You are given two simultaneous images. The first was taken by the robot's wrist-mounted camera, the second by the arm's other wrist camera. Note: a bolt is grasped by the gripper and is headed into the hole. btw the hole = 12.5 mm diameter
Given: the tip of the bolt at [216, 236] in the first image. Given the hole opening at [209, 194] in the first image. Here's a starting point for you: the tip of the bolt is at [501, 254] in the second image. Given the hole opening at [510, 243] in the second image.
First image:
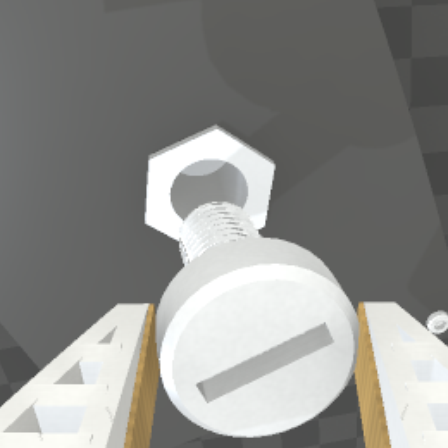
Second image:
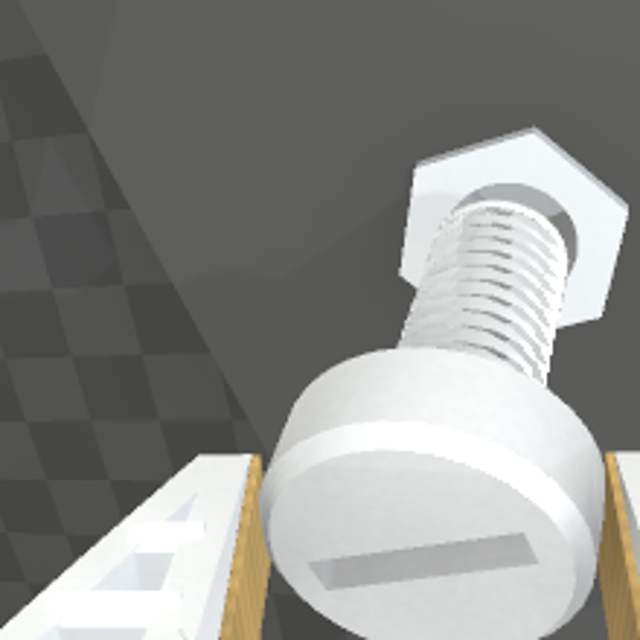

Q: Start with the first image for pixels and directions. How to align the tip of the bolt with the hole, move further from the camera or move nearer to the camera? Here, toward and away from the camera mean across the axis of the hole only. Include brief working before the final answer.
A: The first image: leading end at [216, 236], hole at [209, 194]
The second image: leading end at [501, 254], hole at [510, 243]
Let g be the gap along the axis, d the offset away from the first image's camera, and s the offset to the right in the first image
s ≈ -0.4 mm
In the first image it looks 6.5 mm out along the axis: 0.48 g + 0.88 d = 6.5
In the second image it looks 1.1 mm out along the axis: 0.45 g - 0.85 d + 0.28 s = 1.1
Solving: g = 8.2 mm, d = 2.9 mm
=> Nearer
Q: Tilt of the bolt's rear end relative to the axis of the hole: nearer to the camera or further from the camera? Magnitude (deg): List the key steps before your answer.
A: If it were straight, the bolt would be seen about 32° from end-on
It's seen about 25° from end-on
Its rear end leans 32 - 25 = 7° nearer to the camera, so its leading end points further from the camera
=> 7° nearer
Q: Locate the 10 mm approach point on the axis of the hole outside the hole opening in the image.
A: [216, 226]
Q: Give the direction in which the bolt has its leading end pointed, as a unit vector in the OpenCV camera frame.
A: [-0.20, -0.57, 0.80]
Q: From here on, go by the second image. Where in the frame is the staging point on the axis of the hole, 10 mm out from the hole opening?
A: [499, 294]
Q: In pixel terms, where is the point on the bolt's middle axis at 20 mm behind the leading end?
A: [460, 408]
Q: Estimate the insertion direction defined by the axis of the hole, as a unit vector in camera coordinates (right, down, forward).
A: [0.15, -0.67, 0.73]
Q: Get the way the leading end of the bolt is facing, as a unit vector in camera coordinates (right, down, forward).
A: [0.19, -0.76, 0.62]
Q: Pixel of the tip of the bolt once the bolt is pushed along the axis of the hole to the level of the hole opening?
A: [511, 215]
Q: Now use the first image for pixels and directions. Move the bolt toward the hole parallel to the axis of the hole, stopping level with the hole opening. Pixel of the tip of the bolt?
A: [210, 210]
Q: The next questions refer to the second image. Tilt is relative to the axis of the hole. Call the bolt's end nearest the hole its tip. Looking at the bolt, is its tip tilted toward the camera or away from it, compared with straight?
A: toward
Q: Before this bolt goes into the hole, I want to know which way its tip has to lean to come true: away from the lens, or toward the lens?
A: Away from the lens
